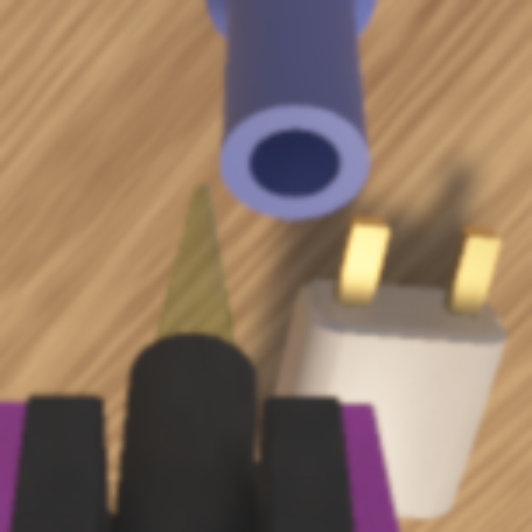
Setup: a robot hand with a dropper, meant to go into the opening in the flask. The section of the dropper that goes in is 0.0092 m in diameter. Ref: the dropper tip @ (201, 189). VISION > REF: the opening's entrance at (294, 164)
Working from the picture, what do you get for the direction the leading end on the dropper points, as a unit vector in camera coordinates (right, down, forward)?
[0.07, -0.51, 0.86]

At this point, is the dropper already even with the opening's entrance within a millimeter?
no

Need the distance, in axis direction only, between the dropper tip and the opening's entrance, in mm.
6.3 mm

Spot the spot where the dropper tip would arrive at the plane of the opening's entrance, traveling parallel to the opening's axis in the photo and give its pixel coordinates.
(204, 155)

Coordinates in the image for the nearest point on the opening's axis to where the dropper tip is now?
(295, 199)

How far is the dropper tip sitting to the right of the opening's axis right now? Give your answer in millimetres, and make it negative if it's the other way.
-11.2

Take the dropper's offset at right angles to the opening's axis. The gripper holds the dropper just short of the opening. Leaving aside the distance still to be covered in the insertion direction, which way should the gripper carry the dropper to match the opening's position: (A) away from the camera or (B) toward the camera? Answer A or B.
A

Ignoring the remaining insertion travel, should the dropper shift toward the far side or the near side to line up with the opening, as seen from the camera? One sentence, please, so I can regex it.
It should shift toward the far side.

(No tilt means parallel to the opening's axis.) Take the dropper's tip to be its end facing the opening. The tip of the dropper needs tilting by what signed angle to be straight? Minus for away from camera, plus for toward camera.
+9°

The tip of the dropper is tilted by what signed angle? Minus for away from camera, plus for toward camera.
-9°
